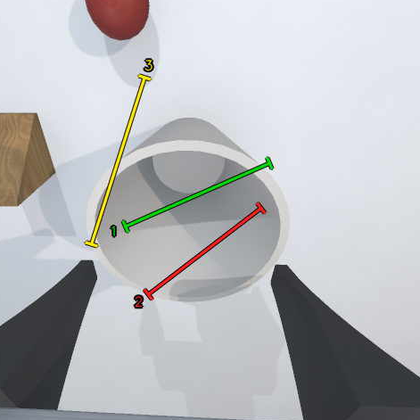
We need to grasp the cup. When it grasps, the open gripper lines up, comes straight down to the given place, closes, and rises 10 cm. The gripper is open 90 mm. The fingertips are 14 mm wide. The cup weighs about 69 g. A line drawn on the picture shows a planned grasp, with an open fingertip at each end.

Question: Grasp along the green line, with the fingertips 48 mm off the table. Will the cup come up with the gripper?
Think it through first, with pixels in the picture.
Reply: Open fingertips: [125, 226] and [269, 163]
Way in: clear.
The fingers overlap it by 40 mm from their tips.
Width at the pads: 81 mm
Once gripped, the pads press on it head-on.
Weight: about 69 g
Center of mass: [187, 186], 4 mm horizontally from the middle of where it's gripped
The pads can hold that.
Answer: Yes
